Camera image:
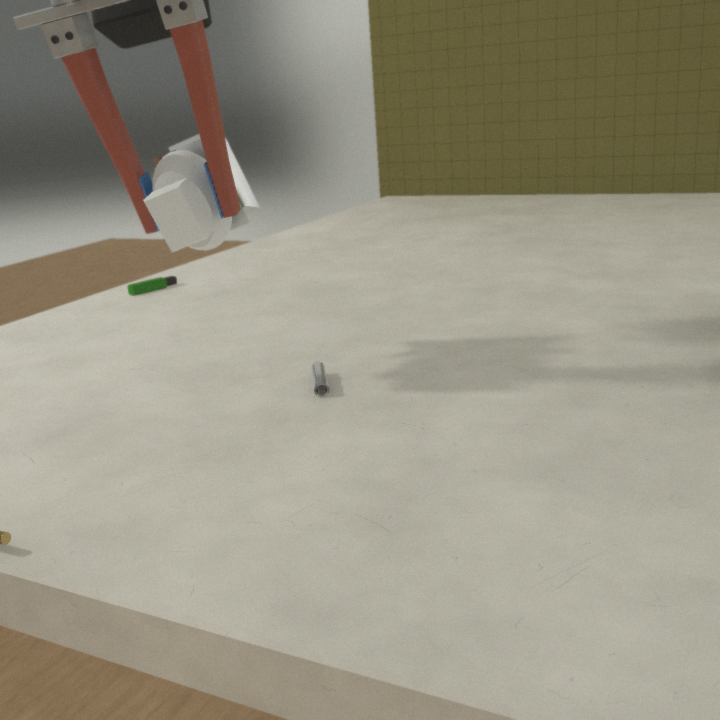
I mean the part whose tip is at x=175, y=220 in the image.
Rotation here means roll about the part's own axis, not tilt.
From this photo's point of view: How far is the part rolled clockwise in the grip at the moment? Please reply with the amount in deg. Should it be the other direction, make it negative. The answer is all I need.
-10
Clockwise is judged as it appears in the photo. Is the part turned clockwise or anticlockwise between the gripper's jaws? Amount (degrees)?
Anticlockwise, 10 degrees
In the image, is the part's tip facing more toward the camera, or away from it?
Toward
